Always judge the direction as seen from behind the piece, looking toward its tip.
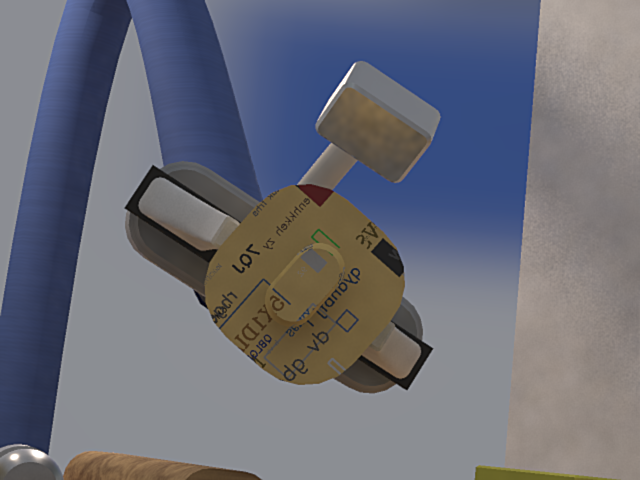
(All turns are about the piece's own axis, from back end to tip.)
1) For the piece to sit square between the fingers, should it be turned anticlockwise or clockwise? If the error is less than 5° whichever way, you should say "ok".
Clockwise
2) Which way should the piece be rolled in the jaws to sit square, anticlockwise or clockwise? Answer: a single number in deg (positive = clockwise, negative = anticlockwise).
8
